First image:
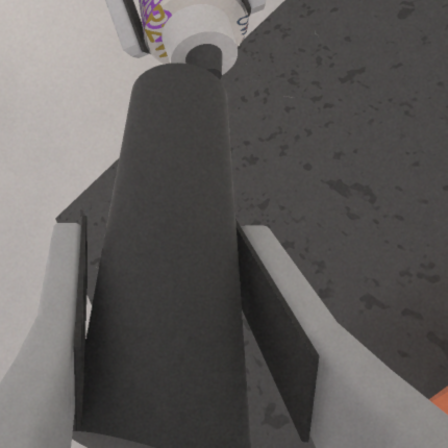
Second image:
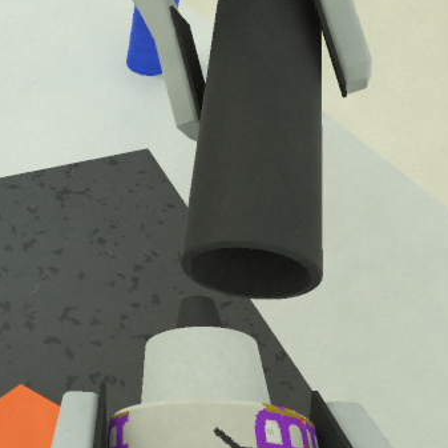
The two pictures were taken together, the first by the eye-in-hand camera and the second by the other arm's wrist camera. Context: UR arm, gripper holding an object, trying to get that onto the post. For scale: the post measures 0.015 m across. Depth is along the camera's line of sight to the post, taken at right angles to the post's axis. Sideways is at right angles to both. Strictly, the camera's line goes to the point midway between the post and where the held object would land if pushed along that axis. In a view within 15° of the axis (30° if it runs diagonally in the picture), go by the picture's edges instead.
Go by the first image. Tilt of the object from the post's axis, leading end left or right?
Right
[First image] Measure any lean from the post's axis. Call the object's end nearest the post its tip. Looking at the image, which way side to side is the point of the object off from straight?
Right
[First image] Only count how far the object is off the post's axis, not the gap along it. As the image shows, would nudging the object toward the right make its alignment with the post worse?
No
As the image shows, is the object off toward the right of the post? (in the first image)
No
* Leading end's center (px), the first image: (177, 97)
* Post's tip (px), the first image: (209, 77)
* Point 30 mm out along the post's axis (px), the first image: (255, 219)
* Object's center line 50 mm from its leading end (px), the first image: (157, 430)
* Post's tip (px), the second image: (197, 302)
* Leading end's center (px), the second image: (248, 274)
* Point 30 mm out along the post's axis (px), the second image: (185, 133)
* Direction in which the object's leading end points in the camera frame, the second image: [-0.21, 0.85, -0.49]
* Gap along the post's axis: 3.7 mm
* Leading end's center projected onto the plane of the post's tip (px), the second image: (251, 300)
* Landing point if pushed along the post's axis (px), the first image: (175, 84)
